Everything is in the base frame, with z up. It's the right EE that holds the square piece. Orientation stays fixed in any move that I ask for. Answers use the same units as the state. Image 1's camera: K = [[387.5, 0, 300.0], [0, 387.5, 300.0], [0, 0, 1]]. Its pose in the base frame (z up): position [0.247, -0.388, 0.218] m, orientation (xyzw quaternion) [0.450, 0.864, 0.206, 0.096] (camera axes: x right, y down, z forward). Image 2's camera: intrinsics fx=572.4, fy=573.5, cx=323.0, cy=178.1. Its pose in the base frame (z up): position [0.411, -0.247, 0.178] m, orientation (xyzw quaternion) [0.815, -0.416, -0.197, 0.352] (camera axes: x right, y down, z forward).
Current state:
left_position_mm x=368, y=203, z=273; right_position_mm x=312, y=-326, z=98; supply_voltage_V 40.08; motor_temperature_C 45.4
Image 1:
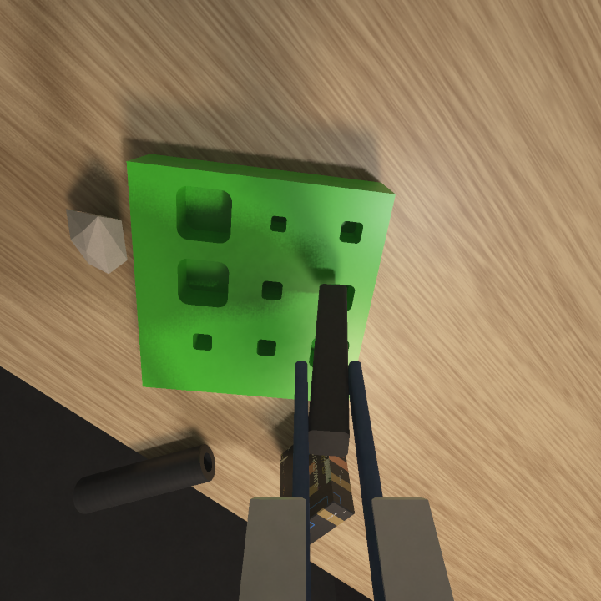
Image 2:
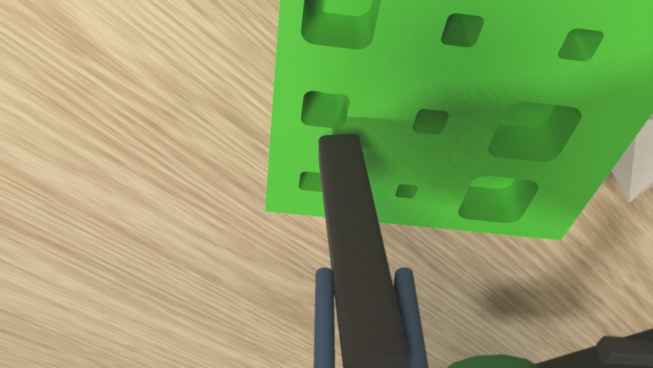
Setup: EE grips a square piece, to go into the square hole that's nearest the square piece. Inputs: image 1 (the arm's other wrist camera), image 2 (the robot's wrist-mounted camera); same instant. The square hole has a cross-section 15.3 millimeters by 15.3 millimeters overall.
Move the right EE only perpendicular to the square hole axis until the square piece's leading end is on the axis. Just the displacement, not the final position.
x=3, y=8, z=0

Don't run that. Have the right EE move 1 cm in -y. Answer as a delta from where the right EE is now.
x=0, y=-10, z=0
